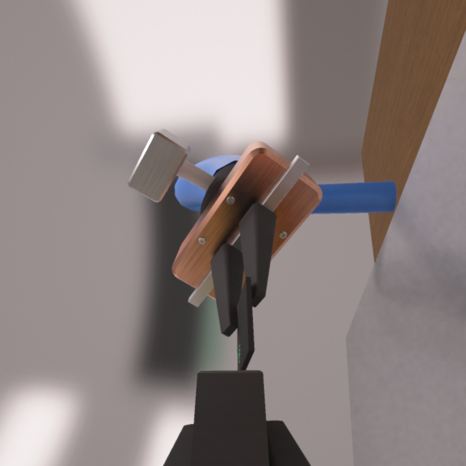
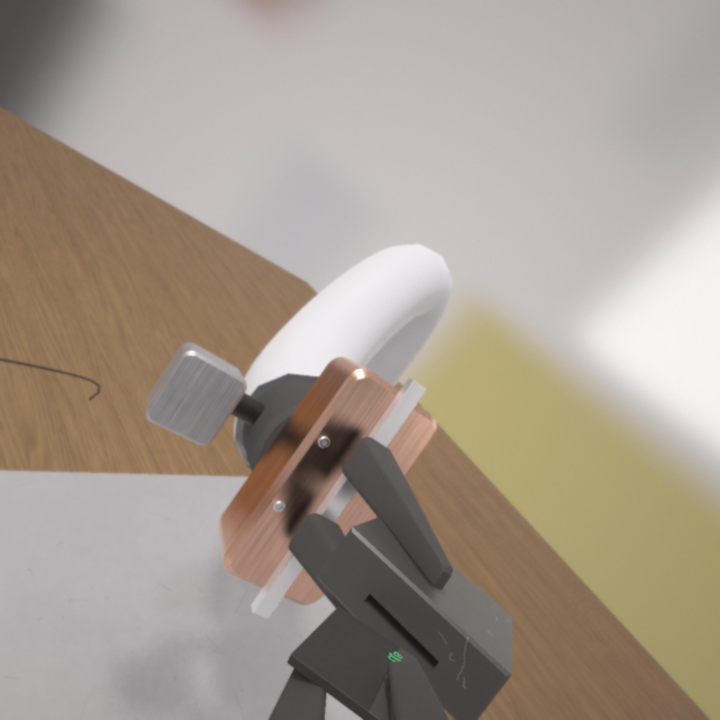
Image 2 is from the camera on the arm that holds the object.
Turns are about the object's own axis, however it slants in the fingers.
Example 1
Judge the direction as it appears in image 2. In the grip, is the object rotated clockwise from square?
yes

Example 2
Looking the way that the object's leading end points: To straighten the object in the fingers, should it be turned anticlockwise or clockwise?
anticlockwise

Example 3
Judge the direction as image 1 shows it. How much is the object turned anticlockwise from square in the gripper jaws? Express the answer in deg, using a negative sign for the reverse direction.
+27

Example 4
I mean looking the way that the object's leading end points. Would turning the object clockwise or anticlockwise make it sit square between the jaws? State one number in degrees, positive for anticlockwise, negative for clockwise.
+27
